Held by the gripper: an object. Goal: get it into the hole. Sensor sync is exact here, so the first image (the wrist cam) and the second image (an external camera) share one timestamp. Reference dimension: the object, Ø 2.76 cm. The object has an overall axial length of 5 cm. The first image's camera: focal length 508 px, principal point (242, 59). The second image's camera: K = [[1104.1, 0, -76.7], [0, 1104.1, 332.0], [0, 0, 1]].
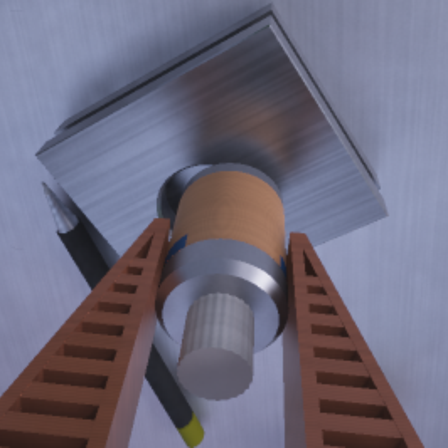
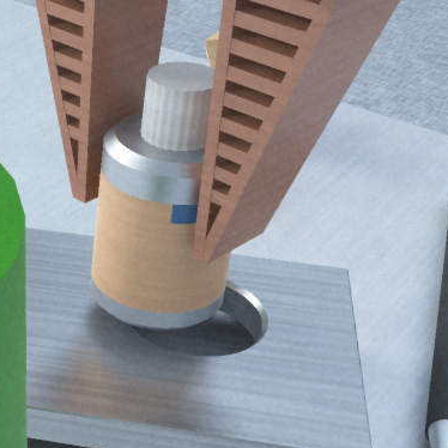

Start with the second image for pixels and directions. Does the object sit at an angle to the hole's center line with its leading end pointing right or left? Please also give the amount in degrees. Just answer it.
2 degrees right
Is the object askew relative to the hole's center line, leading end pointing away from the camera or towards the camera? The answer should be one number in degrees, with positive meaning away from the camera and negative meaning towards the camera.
-1
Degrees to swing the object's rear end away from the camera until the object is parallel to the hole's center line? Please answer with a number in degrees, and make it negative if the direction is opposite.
-1
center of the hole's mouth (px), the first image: (209, 210)
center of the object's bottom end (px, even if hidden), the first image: (232, 202)
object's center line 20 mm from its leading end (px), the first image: (227, 255)
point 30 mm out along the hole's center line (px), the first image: (191, 294)
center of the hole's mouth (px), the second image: (194, 311)
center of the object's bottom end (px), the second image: (155, 297)
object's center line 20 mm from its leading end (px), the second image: (166, 215)
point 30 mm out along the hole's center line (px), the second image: (218, 188)
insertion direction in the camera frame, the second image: [-0.01, 0.79, 0.61]
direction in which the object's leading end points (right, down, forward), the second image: [0.01, 0.81, 0.59]
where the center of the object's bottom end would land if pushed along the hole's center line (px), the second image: (153, 308)
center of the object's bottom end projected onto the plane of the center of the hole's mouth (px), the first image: (233, 195)
